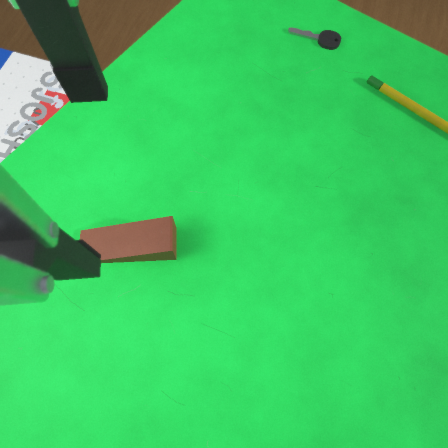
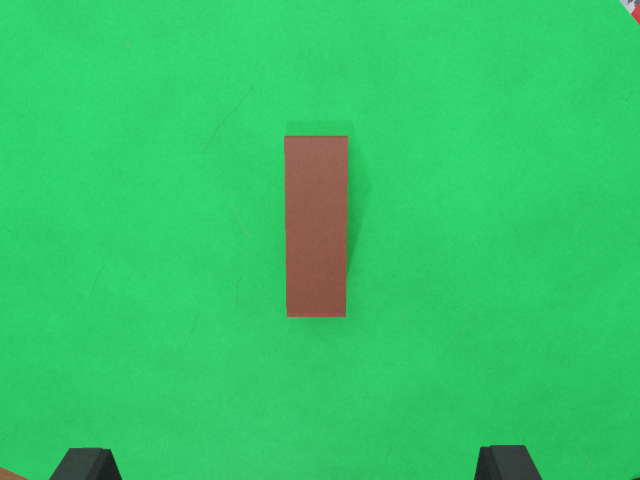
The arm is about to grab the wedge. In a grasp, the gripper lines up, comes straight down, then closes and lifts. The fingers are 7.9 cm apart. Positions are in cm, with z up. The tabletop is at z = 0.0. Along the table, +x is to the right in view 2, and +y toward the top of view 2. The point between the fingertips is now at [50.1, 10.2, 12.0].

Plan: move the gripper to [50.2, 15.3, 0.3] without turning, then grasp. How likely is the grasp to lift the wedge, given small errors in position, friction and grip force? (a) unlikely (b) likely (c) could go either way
c

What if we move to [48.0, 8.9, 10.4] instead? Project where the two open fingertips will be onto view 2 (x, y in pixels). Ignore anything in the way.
[81, 448] and [371, 446]

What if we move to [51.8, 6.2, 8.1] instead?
[241, 442] and [472, 441]

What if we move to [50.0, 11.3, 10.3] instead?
[139, 383] and [460, 379]

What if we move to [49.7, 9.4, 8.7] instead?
[161, 388] and [424, 385]
